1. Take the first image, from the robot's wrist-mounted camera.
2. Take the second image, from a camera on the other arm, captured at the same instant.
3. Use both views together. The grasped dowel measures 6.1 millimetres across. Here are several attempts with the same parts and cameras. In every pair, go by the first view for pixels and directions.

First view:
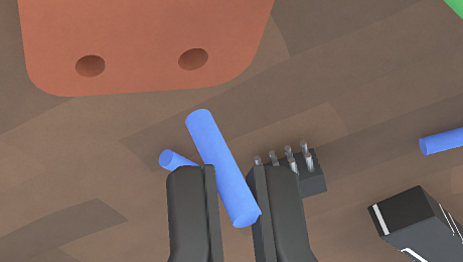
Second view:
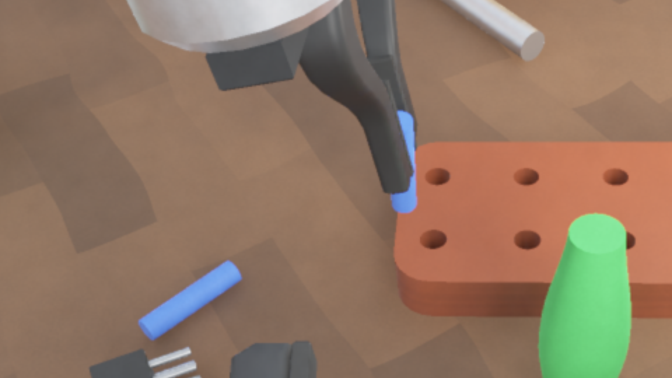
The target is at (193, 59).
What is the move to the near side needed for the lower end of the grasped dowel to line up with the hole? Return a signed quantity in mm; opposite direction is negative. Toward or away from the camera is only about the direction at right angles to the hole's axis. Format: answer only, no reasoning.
6.2
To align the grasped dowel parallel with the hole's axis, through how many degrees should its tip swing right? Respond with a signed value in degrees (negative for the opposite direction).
9
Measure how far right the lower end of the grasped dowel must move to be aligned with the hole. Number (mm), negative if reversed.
2.5
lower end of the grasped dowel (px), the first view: (197, 118)
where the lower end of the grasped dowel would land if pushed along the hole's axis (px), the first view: (187, 79)

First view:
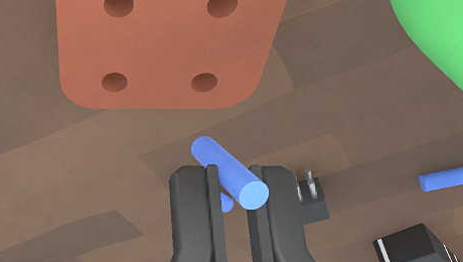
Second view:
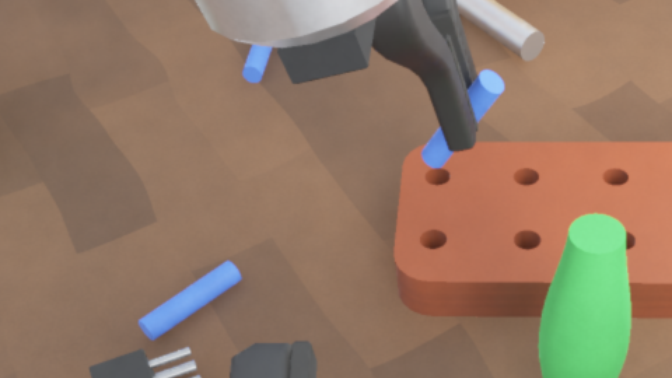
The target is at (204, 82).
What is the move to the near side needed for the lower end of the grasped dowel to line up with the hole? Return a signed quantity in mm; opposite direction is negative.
-1.8
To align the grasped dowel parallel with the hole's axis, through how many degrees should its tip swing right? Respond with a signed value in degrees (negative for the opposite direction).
17
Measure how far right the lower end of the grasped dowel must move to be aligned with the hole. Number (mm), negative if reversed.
3.1
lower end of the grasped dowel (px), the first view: (203, 147)
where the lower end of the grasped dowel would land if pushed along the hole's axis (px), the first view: (191, 80)

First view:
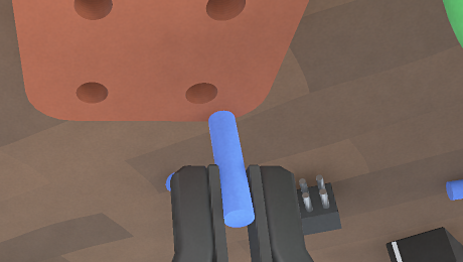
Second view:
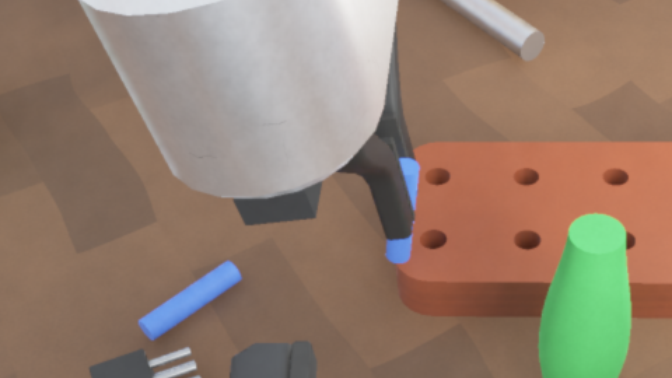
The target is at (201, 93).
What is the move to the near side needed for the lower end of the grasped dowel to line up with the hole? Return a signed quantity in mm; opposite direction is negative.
10.0
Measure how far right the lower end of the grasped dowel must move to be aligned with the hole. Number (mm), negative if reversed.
-3.5
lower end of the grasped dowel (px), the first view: (221, 120)
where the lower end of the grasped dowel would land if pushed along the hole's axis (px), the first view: (221, 118)

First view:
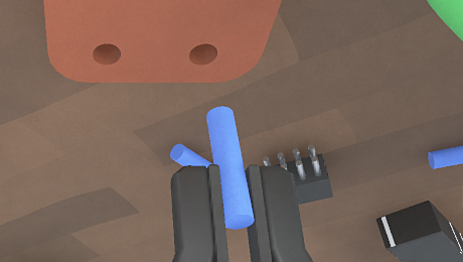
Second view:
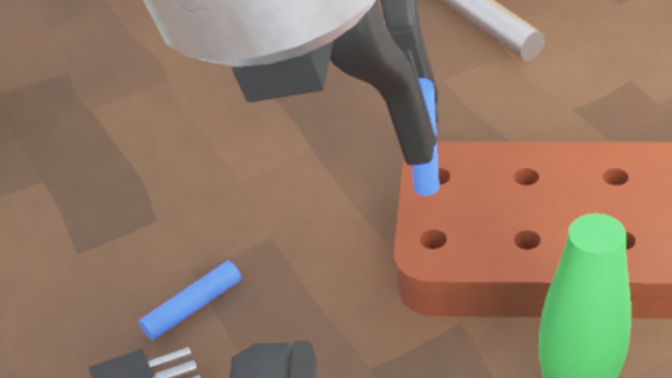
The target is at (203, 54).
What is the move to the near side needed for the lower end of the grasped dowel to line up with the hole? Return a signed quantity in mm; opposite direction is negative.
1.2
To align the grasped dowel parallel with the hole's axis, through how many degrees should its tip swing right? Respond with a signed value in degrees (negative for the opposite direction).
0
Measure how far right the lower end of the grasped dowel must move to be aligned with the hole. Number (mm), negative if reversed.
-1.4
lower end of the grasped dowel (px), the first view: (219, 115)
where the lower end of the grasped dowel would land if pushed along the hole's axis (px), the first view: (209, 56)

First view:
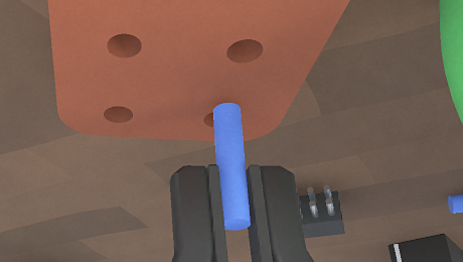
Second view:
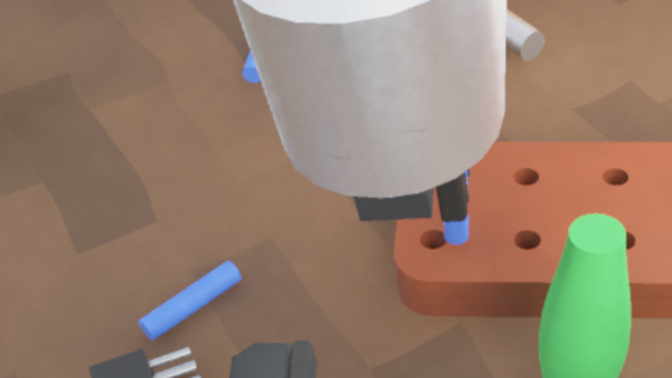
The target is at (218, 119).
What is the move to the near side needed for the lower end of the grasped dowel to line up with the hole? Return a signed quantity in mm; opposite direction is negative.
-5.7
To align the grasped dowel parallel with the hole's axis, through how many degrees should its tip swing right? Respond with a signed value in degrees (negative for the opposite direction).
0
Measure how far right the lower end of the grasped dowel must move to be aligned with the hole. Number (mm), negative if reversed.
-1.9
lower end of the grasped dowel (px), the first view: (226, 110)
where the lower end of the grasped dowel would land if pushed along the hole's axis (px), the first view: (226, 104)

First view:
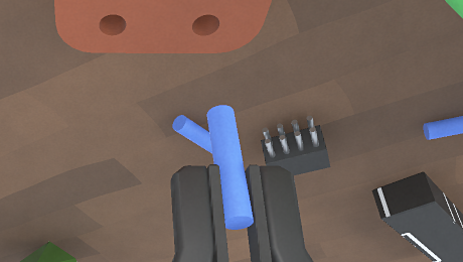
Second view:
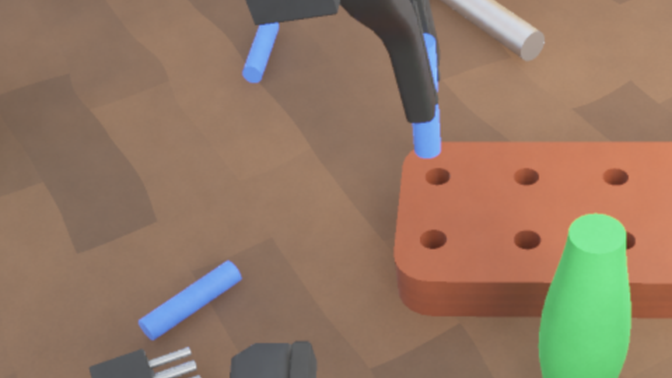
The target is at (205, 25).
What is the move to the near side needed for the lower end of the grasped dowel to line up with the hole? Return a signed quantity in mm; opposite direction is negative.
0.0
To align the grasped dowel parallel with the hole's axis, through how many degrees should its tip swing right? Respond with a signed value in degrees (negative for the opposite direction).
0
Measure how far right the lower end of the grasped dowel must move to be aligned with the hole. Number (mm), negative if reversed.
0.0
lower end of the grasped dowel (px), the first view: (220, 113)
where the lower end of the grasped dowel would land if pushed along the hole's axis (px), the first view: (205, 25)
